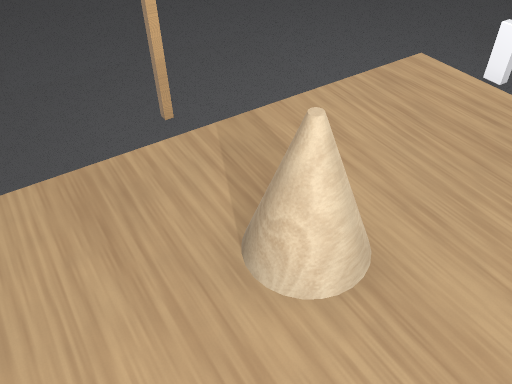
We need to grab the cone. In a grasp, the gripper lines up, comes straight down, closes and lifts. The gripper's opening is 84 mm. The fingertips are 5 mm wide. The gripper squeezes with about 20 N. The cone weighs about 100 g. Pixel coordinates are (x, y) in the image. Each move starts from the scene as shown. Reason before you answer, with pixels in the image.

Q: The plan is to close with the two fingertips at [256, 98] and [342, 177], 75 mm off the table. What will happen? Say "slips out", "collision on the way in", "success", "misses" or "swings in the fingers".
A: Way in: clear.
The fingers overlap it by 19 mm from their tips.
Width at the pads: 21 mm
Once gripped, the pads press on it about 20° from head-on.
Weight: about 100 g
Center of mass: [308, 214], 3 mm horizontally from the middle of where it's gripped
The pads can hold that.
Answer: success

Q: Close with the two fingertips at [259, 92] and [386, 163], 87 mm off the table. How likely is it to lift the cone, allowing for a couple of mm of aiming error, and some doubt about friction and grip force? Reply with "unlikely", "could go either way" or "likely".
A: Way in: clear.
The fingers overlap it by 8 mm from their tips.
Width at the pads: 13 mm
Once gripped, the pads press on it about 20° from head-on.
Weight: about 100 g
Center of mass: [308, 214], 1 mm horizontally from the middle of where it's gripped
The pads can hold that.
Answer: likely
